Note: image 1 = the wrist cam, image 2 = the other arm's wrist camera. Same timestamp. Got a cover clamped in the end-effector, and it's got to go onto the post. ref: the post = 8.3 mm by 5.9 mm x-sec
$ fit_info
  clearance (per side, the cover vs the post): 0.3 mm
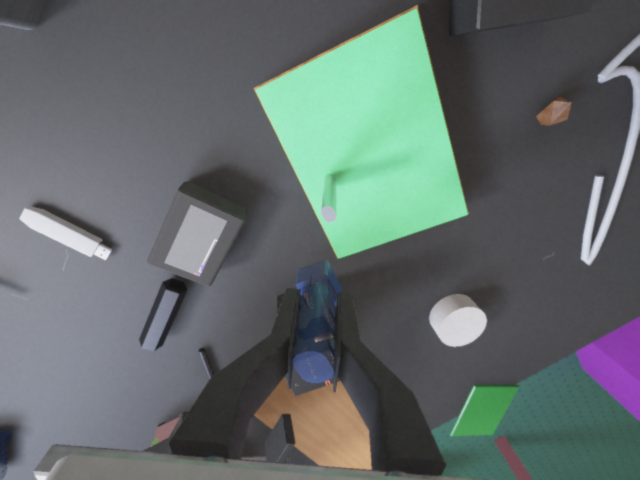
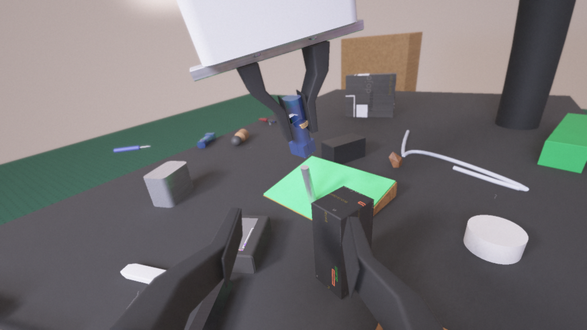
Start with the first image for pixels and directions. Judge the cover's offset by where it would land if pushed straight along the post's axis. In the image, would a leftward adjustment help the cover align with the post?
No
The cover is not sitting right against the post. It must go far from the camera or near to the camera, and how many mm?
Near to the camera, by 17.1 mm.
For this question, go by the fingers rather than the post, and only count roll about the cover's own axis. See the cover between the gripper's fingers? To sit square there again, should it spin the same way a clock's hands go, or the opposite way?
It should spin the same way as a clock's hands, by 27°.
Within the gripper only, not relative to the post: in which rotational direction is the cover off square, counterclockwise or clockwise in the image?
Counterclockwise
